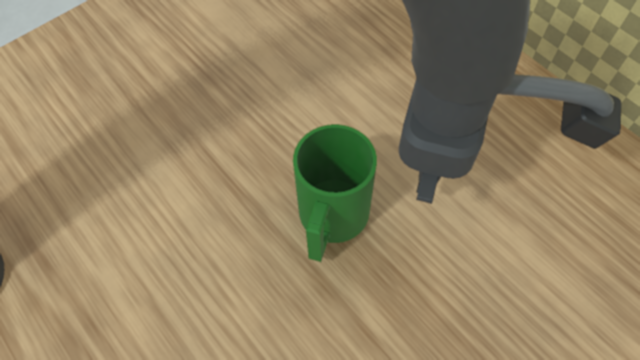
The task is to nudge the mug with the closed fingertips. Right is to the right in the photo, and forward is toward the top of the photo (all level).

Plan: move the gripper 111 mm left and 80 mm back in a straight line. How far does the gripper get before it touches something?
About 60 mm
